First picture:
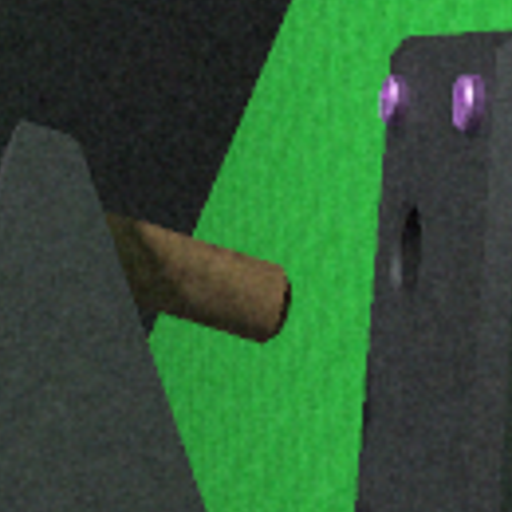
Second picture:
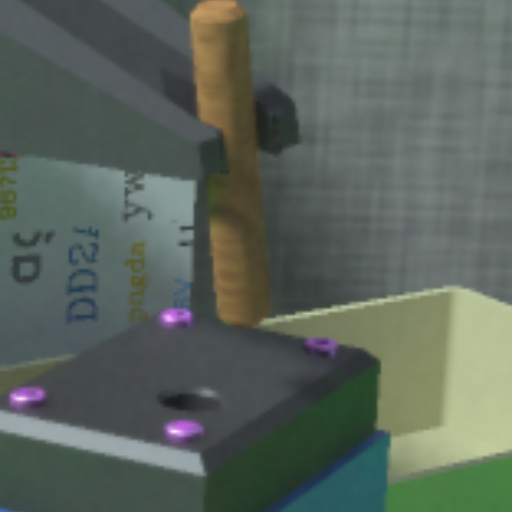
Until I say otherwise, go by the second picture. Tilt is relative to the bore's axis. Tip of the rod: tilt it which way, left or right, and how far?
7° to the left
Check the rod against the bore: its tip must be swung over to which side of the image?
Left
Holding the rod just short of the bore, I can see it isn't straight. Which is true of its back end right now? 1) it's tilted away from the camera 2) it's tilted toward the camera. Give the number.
2
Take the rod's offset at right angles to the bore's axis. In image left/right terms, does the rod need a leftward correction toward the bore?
Yes
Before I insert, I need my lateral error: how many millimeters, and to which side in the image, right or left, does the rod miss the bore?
5.6 mm, right
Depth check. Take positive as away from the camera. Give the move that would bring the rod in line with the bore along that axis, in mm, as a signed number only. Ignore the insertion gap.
-3.3
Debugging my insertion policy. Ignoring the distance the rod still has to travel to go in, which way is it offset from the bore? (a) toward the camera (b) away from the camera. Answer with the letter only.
b
